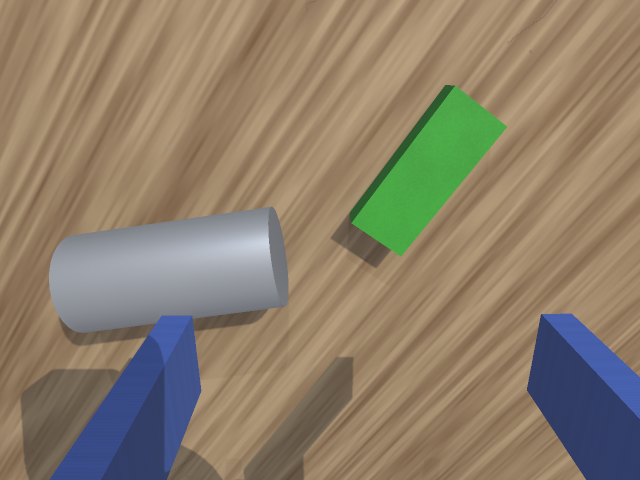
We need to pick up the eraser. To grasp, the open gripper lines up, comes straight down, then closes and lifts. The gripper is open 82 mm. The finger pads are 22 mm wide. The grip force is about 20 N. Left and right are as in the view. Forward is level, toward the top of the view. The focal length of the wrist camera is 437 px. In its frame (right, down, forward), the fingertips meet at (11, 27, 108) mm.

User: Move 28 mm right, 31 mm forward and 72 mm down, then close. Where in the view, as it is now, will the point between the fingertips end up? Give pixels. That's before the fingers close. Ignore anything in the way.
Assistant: (423, 171)

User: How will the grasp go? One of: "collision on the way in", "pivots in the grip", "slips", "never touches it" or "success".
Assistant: success
